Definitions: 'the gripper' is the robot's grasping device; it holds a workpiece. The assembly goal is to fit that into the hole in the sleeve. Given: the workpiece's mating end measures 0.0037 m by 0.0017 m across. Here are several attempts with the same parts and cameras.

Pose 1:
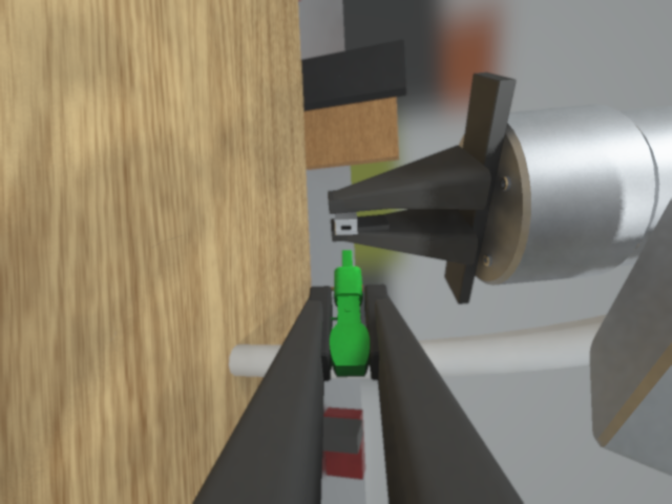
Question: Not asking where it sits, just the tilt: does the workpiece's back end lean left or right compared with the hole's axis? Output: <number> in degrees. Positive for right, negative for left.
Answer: 0
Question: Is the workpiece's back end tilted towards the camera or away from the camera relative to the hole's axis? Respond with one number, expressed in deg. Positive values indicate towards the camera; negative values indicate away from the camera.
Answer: 0
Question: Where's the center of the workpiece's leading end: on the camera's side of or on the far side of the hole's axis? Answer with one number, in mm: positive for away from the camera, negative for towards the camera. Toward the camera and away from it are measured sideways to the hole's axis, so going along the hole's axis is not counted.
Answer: 0.0
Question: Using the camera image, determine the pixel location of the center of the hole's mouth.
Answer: x=346, y=227
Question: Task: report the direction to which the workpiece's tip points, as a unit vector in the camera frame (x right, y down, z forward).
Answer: [0.01, -0.57, 0.82]

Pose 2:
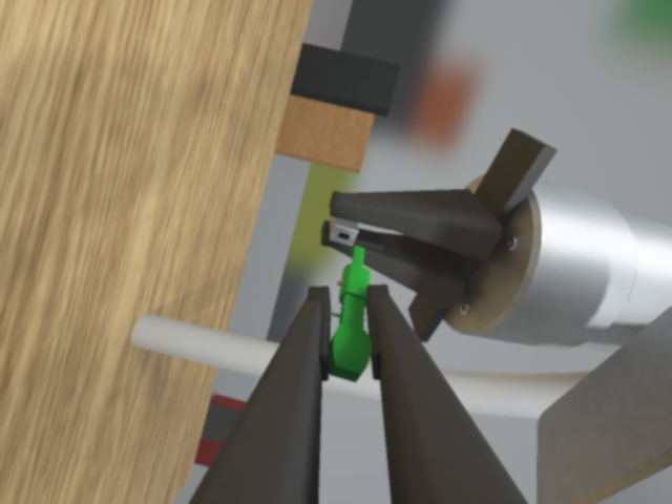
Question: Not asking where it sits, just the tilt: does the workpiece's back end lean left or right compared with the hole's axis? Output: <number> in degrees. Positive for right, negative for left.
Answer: -6
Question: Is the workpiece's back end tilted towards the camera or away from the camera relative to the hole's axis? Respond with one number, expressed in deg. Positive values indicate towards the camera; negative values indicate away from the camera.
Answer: -3
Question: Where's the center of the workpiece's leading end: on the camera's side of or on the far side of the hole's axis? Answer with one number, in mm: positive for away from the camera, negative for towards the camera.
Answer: 2.1
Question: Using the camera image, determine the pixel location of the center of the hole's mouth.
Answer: x=343, y=236
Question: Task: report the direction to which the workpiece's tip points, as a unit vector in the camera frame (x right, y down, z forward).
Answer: [0.12, -0.61, 0.78]

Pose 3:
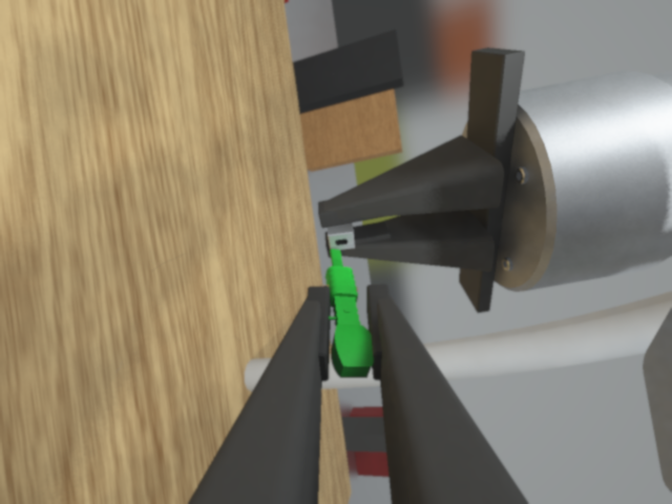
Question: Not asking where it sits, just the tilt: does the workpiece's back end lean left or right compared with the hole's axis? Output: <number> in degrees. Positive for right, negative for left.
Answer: 5
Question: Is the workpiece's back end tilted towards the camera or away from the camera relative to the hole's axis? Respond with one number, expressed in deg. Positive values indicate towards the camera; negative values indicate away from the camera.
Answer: -1
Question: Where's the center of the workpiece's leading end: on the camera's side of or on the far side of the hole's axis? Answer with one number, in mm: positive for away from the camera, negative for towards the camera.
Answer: 3.2
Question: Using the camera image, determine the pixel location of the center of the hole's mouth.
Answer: x=341, y=242
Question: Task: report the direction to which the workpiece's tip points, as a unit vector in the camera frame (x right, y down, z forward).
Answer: [-0.10, -0.58, 0.81]
